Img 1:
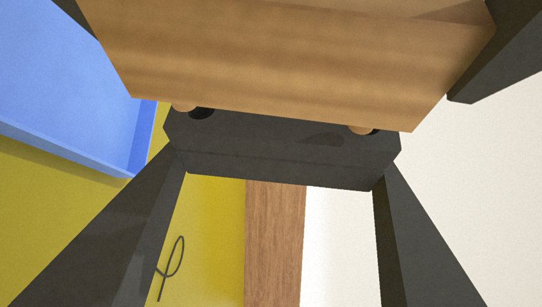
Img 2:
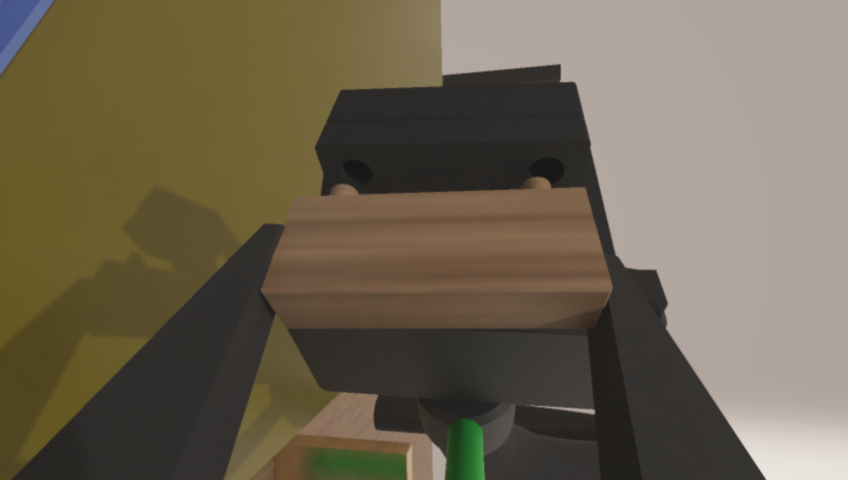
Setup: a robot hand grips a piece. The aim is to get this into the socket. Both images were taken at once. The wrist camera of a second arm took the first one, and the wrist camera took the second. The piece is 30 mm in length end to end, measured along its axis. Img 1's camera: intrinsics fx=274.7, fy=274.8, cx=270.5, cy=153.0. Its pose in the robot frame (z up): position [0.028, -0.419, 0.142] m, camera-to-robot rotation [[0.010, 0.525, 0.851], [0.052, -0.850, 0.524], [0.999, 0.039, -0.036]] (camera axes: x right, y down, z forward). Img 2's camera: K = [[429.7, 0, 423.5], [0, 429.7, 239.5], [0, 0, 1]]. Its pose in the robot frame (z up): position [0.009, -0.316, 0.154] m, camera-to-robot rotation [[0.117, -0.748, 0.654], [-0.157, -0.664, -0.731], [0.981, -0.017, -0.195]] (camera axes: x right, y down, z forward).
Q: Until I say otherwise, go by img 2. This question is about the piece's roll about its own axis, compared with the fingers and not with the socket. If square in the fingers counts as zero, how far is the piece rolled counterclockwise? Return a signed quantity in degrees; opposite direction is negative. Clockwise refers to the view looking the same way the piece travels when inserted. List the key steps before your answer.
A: Across its leading end, its midline runs from [332, 193] to [549, 185]
Square in the fingers, that would run from [329, 184] to [547, 194]
So it's rolled about 6° counterclockwise
=> 6

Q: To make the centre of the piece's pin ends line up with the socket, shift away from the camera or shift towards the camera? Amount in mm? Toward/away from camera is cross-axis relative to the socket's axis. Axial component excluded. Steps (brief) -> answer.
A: Img 2: leading end at [437, 189], socket at [448, 172]
Img 1: leading end at [271, 114], socket at [281, 115]
Let g be the gap along the axis, d the offset away from img 2's camera, and s the offset to the right in img 2
s ≈ -1.8 mm
In img 2 it looks 3.9 mm out along the axis: 0.64 g + 0.77 d + 0.01 s = 3.9
In img 1 it looks 0.2 mm out along the axis: 0.64 g - 0.75 d - 0.16 s = 0.2
Solving: g = 3.0 mm, d = 2.6 mm
=> 2.6 mm towards

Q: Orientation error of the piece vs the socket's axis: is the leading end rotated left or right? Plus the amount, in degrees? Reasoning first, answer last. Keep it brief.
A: Leading end at [437, 189]
30 mm back along its center line: [432, 309]
If it were straight, that would be at [422, 307]
The difference has a component of 9.6 px right
At about 5.84 px/mm, that's 9.6 / 5.84 = 1.6 mm
Its back end leans asin(1.6 / 30) = 3° that way, so its leading end points left
=> 3 deg left

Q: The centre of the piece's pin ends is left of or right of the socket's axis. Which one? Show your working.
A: Leading end at [437, 189], socket at [448, 172]
Gap along the axis ≈ 2.9 mm
Pushed straight in, it lands at [438, 180]
Its miss has a component of 8.4 px left
Scale that way ≈ 4.57 px/mm
Offset = 8.4 / 4.57 = 1.8 mm
=> Left
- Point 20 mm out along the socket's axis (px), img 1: [285, 46]
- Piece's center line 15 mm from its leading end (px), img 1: [276, 64]
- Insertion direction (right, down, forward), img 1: [0.00, 0.52, 0.85]
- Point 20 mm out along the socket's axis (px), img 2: [440, 241]
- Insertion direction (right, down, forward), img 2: [0.11, -0.75, 0.66]
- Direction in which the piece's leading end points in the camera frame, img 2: [0.05, -0.76, 0.65]
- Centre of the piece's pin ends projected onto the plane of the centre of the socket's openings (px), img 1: [271, 122]

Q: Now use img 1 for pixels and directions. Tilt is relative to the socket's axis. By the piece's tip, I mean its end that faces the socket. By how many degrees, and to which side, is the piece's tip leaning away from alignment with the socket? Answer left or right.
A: 3 degrees, left

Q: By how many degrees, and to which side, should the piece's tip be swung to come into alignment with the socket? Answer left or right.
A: 3 degrees, right
